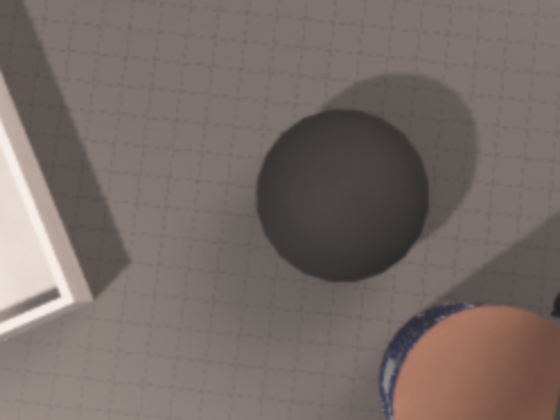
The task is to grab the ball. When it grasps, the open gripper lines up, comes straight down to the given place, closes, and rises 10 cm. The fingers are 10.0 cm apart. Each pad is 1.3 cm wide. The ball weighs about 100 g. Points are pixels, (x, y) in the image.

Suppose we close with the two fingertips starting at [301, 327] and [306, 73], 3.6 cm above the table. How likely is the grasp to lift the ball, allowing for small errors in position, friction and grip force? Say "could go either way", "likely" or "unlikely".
likely
